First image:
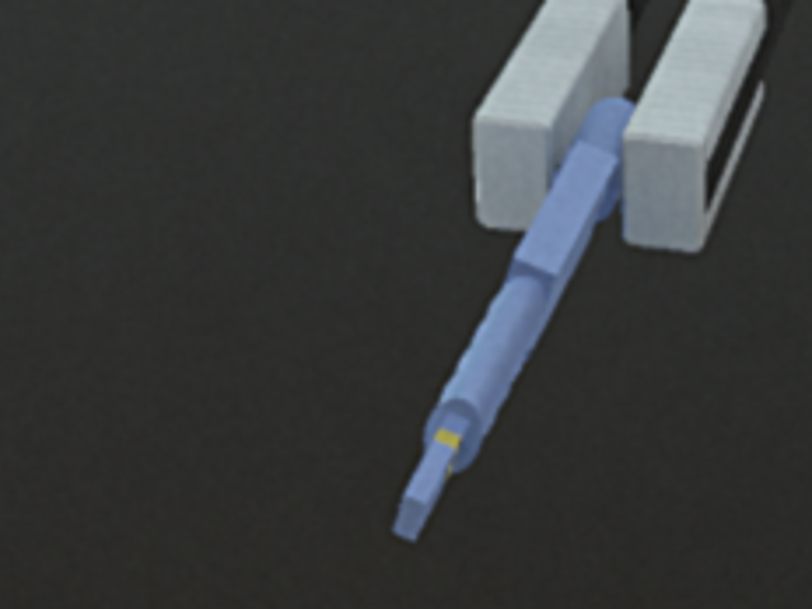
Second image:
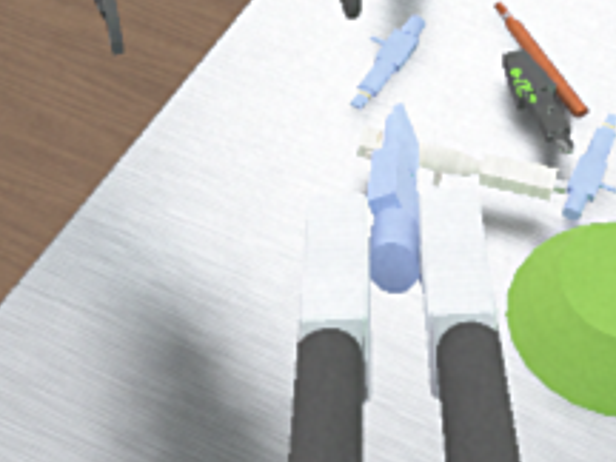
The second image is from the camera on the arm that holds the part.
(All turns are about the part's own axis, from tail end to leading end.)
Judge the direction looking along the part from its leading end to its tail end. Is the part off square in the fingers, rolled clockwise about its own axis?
yes

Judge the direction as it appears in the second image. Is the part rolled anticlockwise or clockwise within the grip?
anticlockwise

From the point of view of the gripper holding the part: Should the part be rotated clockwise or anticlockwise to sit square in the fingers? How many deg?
18° clockwise
